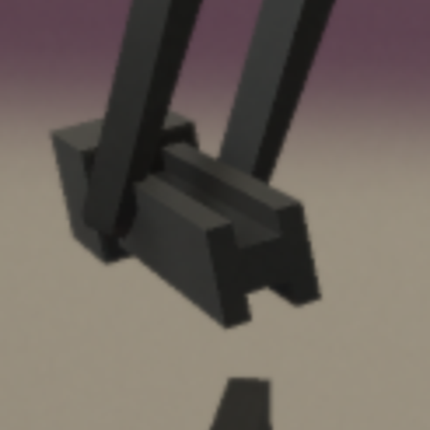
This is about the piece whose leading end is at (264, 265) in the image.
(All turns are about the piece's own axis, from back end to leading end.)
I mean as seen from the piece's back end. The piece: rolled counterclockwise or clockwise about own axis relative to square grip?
Clockwise
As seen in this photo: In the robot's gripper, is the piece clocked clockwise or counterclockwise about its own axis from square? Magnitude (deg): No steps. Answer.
31.6° counterclockwise
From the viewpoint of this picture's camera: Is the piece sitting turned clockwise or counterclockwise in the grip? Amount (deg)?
31.6° counterclockwise
